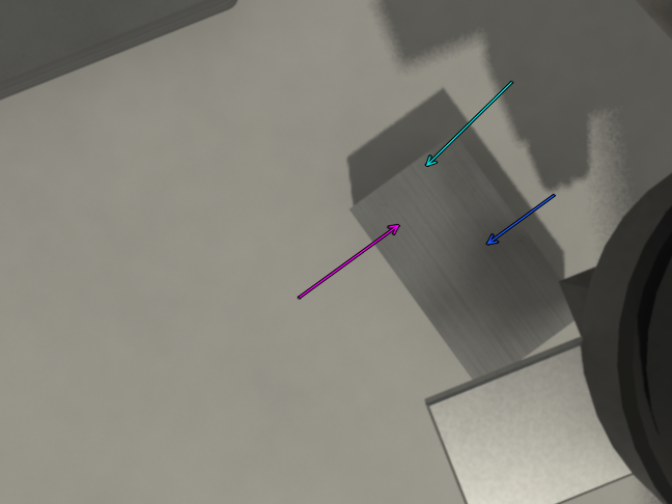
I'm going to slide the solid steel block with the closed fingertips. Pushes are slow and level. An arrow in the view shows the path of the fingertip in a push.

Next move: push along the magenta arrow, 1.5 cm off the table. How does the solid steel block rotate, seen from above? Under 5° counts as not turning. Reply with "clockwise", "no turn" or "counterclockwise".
clockwise
